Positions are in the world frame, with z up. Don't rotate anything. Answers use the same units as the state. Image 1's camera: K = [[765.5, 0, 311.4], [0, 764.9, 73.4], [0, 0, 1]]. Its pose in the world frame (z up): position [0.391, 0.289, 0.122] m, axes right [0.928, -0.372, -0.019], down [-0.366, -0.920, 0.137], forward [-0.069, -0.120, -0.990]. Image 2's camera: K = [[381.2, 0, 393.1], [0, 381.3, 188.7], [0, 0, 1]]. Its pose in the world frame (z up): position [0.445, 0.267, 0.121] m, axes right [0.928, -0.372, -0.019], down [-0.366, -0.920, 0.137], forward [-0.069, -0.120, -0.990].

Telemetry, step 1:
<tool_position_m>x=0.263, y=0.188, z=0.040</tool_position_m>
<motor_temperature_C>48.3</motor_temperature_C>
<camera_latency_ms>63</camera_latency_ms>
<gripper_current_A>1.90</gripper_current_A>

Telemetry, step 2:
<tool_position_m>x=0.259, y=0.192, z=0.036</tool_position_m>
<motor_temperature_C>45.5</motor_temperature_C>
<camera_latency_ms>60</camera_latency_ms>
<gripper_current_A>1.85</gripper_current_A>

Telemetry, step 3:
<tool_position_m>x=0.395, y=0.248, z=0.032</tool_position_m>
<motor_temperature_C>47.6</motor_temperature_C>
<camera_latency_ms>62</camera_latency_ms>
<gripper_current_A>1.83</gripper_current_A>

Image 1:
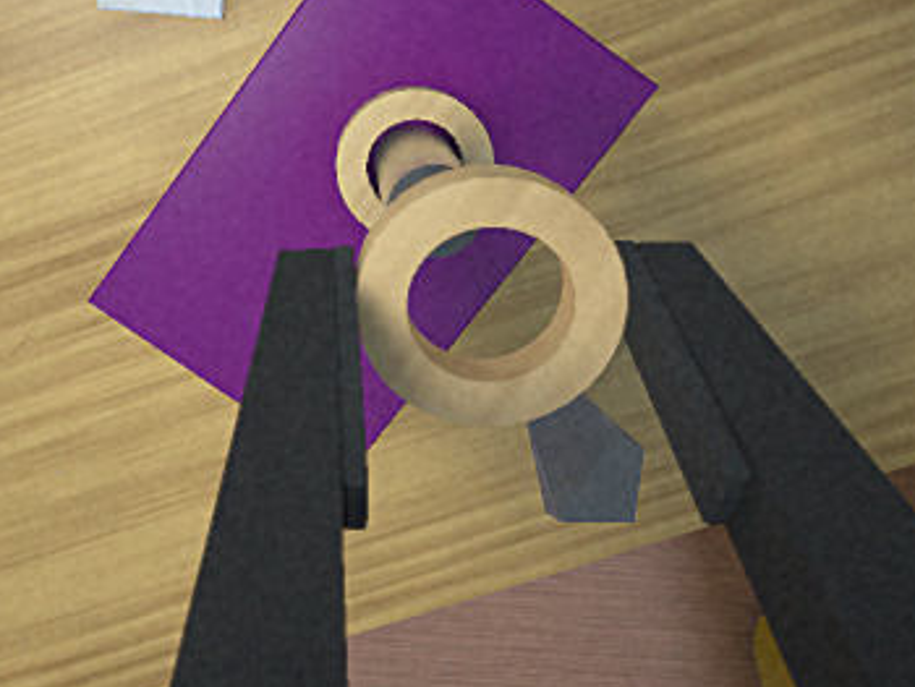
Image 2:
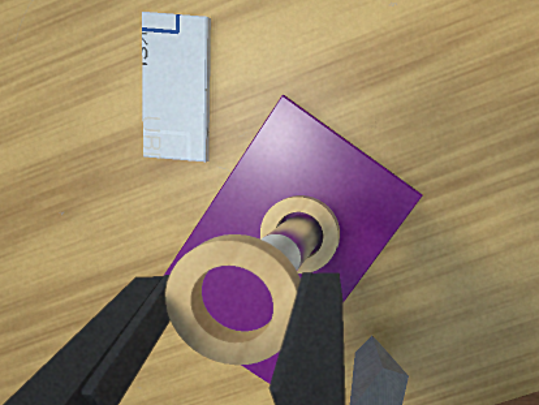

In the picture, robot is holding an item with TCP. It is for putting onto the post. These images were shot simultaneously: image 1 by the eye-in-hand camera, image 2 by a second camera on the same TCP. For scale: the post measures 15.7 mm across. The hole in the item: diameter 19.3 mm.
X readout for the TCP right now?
0.395 m
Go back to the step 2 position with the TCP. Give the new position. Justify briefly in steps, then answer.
Now at x=0.395, y=0.248, z=0.032
Move by x=-0.136, y=-0.056, z=0.004
x: 0.395 - 0.136 = 0.259
y: 0.248 - 0.056 = 0.192
z: 0.032 + 0.004 = 0.036
Answer: x=0.259, y=0.192, z=0.036
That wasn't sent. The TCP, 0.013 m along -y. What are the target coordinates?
x=0.395, y=0.235, z=0.032
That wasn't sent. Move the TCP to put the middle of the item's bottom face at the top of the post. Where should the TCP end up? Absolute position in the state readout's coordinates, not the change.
x=0.393, y=0.248, z=0.001
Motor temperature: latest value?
47.6 C
